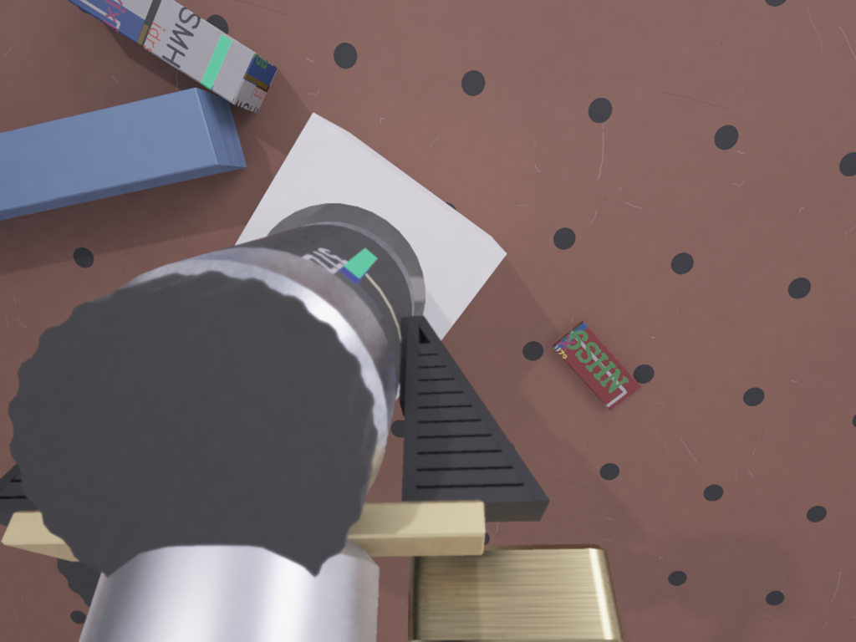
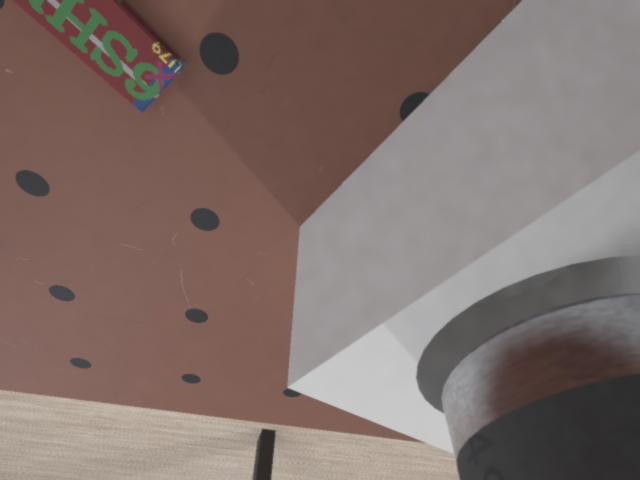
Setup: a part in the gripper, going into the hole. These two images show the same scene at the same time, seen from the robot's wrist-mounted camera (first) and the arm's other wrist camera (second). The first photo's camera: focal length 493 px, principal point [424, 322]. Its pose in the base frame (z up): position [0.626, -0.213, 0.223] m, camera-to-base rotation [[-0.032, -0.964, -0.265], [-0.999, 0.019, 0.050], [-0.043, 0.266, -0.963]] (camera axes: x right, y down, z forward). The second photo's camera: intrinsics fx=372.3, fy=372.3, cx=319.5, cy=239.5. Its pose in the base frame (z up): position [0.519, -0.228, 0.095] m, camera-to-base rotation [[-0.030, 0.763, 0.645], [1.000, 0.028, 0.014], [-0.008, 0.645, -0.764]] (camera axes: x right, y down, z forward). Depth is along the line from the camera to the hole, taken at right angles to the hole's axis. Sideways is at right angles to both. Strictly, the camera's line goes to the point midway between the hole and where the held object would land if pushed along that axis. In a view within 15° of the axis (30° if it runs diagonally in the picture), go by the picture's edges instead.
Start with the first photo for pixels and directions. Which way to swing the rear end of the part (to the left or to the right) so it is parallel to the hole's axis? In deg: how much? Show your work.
Leading end at [335, 301]
50 mm back along its center line: [295, 345]
If it were straight, that would be at [293, 345]
The difference has a component of 2.2 px to the right
At about 3.86 px/mm, that's 2.2 / 3.86 = 0.6 mm
Its rear end leans asin(0.6 / 50) = 1° that way, so its leading end points to the left
So: 1° left
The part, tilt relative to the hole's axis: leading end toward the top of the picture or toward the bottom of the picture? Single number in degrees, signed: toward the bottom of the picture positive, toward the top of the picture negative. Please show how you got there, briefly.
Leading end at [335, 301]
50 mm back along its center line: [295, 345]
If it were straight, that would be at [293, 345]
The difference has a component of 0.4 px toward the top of the picture
At about 3.72 px/mm, that's 0.4 / 3.72 = 0.1 mm
Its rear end leans asin(0.1 / 50) = 0° that way
So: 0
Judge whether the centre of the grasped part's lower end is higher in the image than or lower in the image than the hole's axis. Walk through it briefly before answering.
Leading end at [335, 301], hole at [337, 293]
Gap along the axis ≈ 4.3 mm
Pushed straight in, it lands at [338, 298]
Its miss has a component of 5.0 px toward the bottom of the picture
Scale that way ≈ 2.71 px/mm
Offset = 5.0 / 2.71 = 1.8 mm
So: lower
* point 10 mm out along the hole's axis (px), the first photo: [331, 299]
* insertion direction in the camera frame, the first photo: [0.04, -0.27, 0.96]
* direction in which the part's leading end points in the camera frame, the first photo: [0.03, -0.26, 0.96]
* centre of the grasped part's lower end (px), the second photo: [579, 377]
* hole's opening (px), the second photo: [565, 363]
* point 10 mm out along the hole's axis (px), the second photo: [591, 409]
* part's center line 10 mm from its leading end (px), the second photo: [607, 427]
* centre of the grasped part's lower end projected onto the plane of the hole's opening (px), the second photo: [568, 358]
